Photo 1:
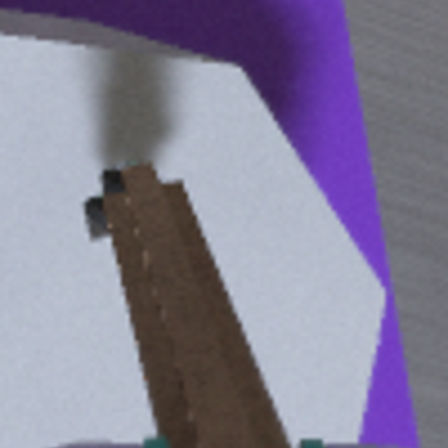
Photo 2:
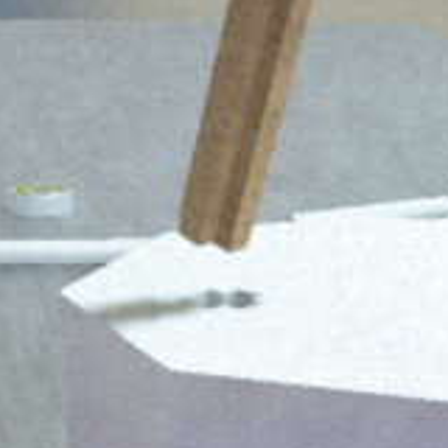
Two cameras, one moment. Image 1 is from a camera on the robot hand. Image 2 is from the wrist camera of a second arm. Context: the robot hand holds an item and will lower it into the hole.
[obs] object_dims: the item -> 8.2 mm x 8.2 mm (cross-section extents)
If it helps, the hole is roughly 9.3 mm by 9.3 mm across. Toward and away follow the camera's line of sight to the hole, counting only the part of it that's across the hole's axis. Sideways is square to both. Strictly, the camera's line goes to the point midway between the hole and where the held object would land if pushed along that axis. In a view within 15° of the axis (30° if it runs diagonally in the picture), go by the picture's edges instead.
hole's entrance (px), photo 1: (127, 207)
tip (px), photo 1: (144, 202)
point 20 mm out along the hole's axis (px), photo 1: (210, 254)
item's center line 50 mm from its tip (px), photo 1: (211, 413)
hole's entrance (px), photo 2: (223, 298)
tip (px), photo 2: (212, 236)
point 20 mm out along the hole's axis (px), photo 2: (220, 129)
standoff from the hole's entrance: 8.1 mm
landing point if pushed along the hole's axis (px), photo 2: (213, 304)
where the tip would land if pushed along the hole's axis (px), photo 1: (113, 185)
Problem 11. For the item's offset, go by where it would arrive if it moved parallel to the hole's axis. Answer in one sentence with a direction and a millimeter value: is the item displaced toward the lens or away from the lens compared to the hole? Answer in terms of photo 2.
It is displaced 2.8 mm toward the lens.
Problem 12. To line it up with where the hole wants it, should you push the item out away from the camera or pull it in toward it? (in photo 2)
Push out
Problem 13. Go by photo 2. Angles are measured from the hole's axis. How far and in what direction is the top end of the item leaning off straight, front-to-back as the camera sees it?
13° toward the camera
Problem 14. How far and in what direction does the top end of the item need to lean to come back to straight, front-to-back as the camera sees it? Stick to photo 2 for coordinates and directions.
13° away from the camera
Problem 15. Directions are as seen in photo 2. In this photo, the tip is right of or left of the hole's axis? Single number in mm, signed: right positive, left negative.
-1.2
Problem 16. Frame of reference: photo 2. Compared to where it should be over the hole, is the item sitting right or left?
left
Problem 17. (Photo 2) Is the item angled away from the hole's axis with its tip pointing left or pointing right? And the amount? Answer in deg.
left, 14°
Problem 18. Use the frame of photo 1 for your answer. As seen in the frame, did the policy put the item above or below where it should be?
Above
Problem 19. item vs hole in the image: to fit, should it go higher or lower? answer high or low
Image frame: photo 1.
low
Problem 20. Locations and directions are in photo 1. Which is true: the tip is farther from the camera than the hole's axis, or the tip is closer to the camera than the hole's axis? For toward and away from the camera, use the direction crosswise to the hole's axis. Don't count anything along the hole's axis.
closer
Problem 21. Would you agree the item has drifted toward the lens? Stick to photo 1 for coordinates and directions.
Yes
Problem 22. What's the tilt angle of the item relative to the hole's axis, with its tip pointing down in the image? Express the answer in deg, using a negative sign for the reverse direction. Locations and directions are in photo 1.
-13
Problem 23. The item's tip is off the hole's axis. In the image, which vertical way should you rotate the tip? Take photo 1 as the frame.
Down
